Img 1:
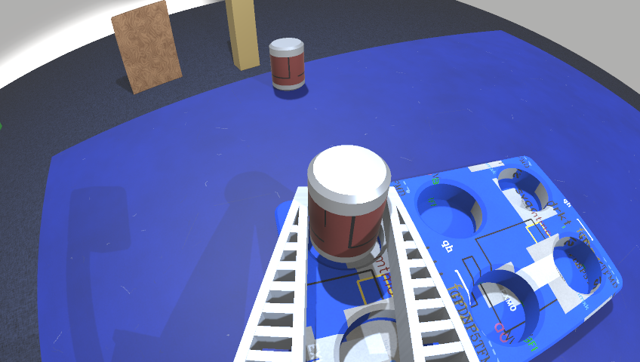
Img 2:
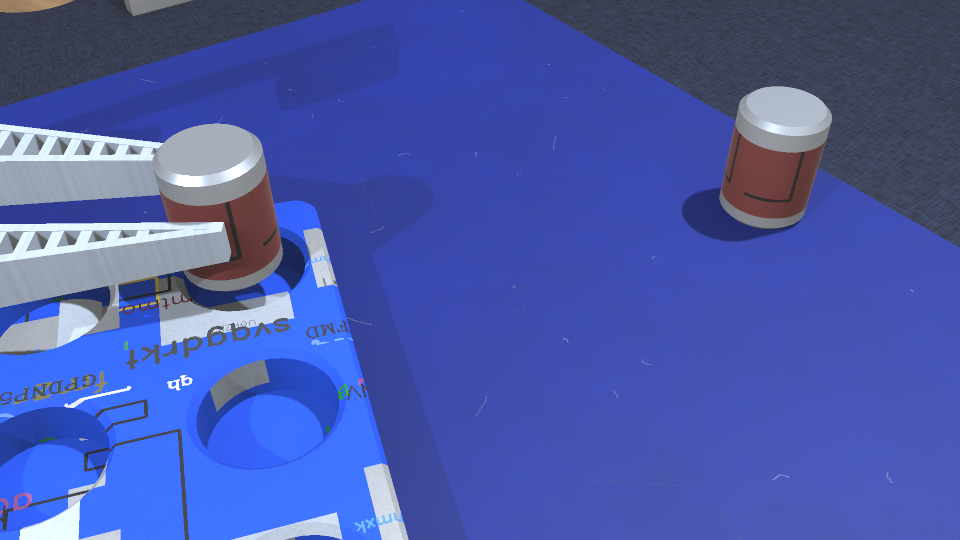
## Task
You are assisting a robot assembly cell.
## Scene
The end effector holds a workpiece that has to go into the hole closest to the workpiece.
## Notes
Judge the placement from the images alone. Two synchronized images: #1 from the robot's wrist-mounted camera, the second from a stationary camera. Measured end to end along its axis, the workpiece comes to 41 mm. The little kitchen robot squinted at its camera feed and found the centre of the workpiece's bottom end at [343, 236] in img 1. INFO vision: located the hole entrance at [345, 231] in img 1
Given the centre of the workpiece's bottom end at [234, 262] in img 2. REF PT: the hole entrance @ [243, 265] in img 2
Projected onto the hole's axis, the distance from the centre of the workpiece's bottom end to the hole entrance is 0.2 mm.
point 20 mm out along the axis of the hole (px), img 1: [348, 201]
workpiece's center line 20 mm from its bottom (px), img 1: [346, 207]
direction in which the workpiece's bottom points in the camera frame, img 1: [0.00, 0.71, 0.71]
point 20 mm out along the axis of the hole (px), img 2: [231, 212]
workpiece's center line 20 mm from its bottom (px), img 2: [221, 209]
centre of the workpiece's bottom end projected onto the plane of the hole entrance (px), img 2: [234, 263]
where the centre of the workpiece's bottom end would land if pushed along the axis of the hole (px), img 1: [343, 236]

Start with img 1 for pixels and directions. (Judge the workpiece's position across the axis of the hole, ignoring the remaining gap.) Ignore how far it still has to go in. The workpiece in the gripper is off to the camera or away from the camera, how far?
To the camera, 3.0 mm.

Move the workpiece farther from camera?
Yes

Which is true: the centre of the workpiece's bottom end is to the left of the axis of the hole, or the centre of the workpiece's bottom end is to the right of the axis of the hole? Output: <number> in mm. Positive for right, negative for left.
-0.6

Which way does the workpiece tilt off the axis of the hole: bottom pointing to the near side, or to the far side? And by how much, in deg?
0°

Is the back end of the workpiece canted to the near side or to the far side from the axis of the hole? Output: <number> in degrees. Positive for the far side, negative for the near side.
0

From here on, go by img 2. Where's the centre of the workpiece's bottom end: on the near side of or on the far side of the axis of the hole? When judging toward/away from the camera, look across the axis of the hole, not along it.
far side

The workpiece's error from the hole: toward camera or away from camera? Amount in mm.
Away from camera, 1.8 mm.
